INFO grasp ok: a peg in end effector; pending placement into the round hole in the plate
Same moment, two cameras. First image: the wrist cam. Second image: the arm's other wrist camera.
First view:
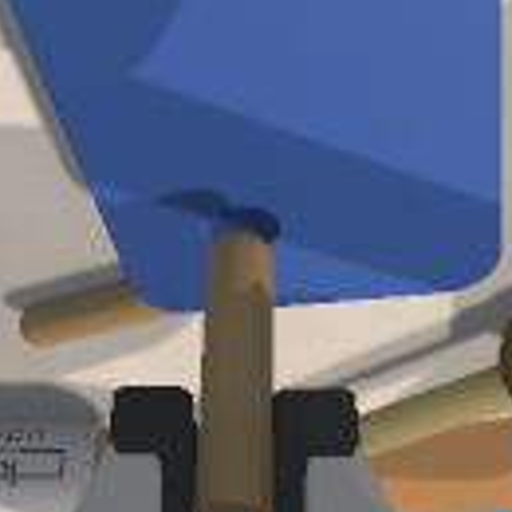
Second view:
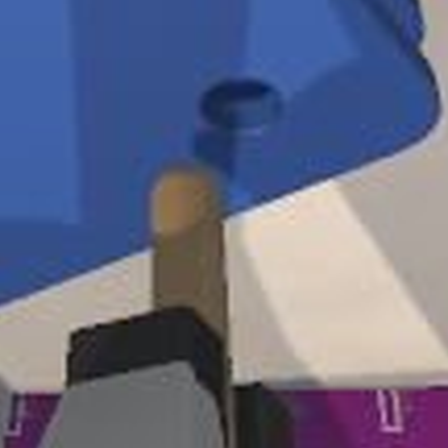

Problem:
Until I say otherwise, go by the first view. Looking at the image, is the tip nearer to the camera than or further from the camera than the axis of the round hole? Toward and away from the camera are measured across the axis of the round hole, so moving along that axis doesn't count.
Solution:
nearer

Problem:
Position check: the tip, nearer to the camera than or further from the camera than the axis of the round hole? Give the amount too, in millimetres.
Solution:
nearer, 6.5 mm
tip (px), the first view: (240, 237)
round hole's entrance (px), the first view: (243, 229)
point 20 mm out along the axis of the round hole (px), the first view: (246, 381)
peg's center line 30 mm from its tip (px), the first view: (233, 502)
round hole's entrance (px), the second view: (240, 107)
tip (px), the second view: (186, 171)
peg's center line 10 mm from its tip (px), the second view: (188, 255)
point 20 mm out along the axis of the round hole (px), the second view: (250, 271)
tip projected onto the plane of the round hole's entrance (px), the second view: (185, 127)
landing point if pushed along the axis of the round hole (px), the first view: (240, 194)
